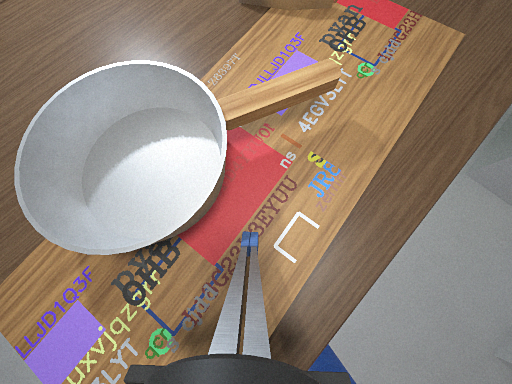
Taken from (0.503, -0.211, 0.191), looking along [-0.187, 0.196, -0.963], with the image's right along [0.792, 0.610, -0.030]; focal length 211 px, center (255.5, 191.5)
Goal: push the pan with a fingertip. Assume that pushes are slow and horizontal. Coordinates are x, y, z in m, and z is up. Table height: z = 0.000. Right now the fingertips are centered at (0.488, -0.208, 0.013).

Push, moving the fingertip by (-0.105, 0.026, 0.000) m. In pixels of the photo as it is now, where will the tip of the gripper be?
(180, 145)

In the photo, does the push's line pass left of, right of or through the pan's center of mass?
Right of it

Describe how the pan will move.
It slides, and turns counterclockwise by about 20° (seen from above).

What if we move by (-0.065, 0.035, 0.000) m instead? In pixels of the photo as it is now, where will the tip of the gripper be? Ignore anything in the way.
(217, 162)

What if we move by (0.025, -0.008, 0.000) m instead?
(269, 264)
